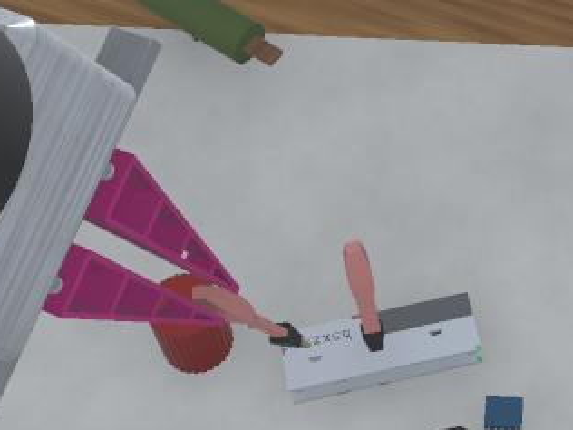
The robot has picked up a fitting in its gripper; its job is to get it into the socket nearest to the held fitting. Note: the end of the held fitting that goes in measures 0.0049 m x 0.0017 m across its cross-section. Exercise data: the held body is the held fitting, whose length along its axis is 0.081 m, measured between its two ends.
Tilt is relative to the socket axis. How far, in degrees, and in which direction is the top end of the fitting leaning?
20° to the left
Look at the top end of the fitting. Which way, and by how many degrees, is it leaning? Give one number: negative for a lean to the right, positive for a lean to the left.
+20°
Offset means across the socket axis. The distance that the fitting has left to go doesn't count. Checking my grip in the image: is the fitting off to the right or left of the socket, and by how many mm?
Left, 1 mm
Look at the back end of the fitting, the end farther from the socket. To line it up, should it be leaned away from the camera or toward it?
Away
